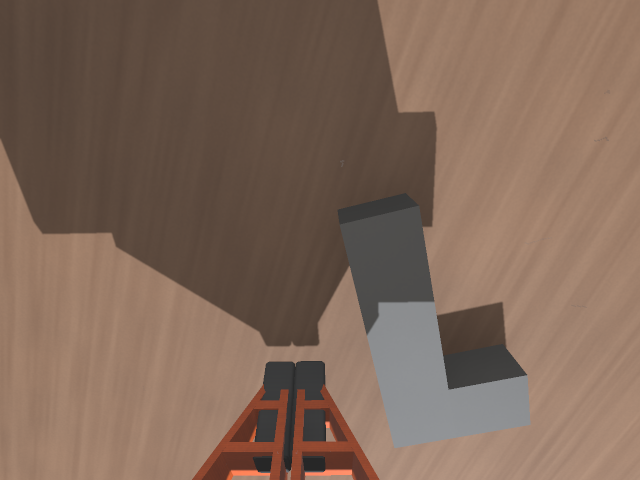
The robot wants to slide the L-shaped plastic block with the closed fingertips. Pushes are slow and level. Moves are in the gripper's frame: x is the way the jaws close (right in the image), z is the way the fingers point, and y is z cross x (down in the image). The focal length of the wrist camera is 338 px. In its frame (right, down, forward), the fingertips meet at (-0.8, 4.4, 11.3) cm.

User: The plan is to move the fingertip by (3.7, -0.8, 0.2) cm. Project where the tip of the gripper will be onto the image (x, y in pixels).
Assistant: (409, 348)

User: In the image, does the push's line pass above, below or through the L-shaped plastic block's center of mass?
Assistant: Through it

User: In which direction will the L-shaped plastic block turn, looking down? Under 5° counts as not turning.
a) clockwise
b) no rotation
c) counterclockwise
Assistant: b
